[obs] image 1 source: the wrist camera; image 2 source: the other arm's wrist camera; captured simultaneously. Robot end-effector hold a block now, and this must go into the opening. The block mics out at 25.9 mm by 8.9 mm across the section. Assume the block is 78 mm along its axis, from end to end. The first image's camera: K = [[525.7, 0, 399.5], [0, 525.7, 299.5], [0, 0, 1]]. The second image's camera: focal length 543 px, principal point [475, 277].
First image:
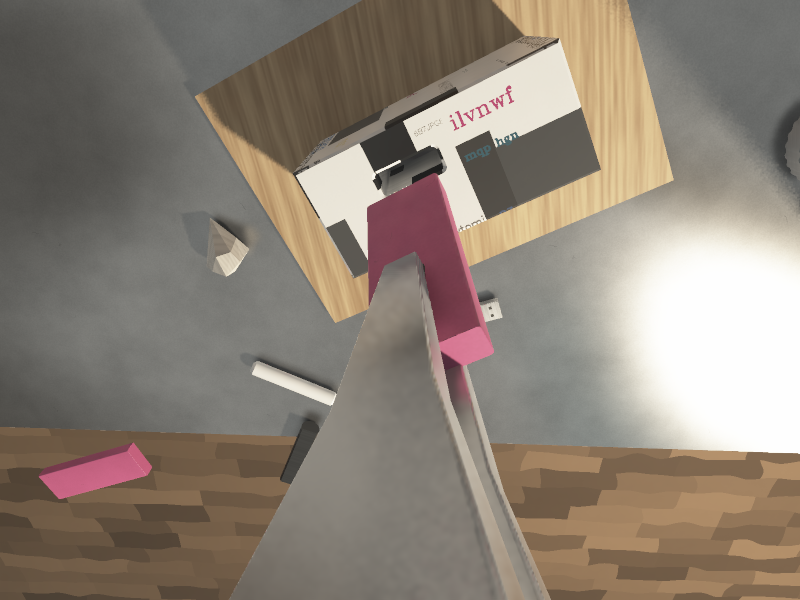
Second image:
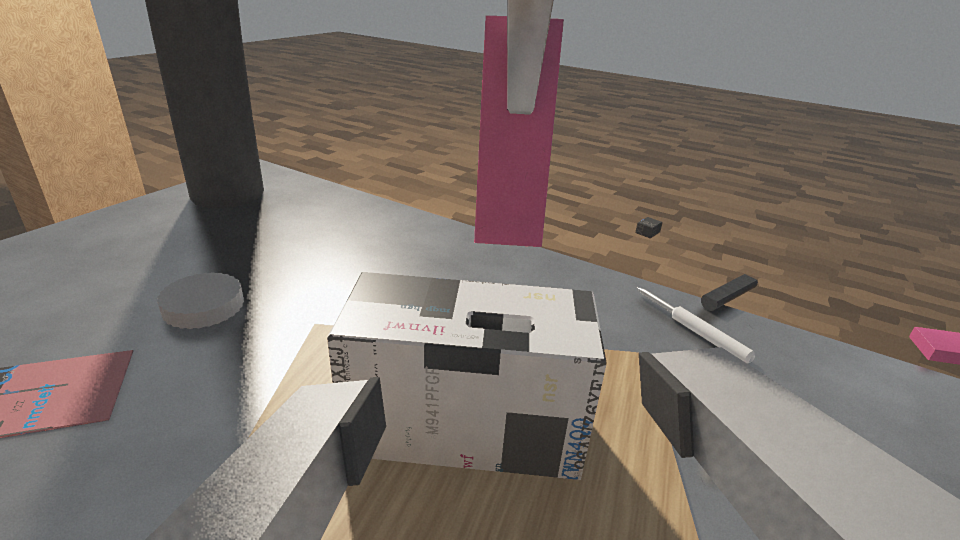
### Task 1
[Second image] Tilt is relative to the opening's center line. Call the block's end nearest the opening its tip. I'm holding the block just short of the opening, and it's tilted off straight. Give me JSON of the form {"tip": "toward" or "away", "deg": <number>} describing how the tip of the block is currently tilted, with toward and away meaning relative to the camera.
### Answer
{"tip": "toward", "deg": 10}
